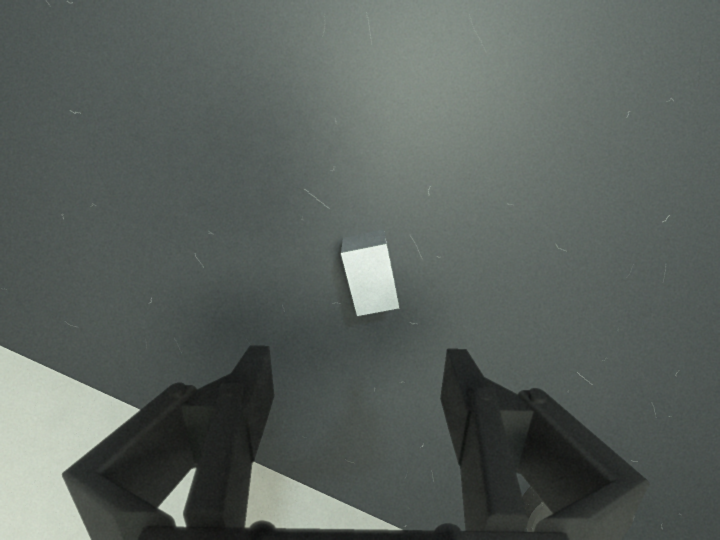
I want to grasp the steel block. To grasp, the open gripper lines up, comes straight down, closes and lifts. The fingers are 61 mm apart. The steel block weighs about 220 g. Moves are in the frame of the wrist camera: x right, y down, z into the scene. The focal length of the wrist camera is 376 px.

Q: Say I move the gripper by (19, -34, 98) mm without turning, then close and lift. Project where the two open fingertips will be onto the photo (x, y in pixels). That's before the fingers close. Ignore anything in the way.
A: (339, 274) and (438, 275)

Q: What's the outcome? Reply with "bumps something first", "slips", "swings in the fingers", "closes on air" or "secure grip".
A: secure grip

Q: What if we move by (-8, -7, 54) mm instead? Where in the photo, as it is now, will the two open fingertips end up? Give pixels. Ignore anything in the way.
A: (280, 328) and (403, 330)

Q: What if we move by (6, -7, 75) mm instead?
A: (313, 323) and (423, 324)

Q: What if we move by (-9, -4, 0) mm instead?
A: (245, 361) and (416, 364)
